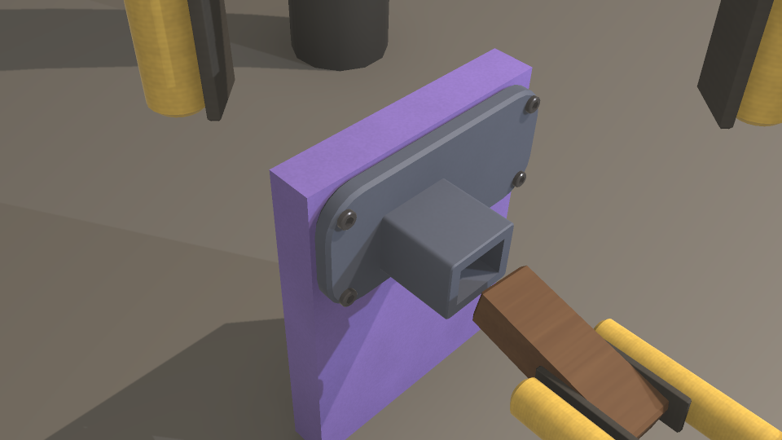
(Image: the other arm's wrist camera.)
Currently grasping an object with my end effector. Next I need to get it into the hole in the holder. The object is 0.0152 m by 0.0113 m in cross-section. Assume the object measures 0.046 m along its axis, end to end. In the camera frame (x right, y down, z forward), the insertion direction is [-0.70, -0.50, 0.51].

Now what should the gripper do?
Tilt the object's back end 9° up in the image and 5° towards the camera, pivoting on its tip. Move the object 1.3 mm up in the image and 3.6 mm towards the camera. Then push it straight in.
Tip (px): (496, 290)
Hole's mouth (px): (480, 272)
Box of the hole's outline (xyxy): [456, 238, 504, 305]
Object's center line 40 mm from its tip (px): (619, 412)
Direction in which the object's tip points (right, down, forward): [-0.63, -0.65, 0.43]
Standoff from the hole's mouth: 4.7 mm
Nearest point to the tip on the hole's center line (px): (495, 282)
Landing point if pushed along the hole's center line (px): (482, 279)
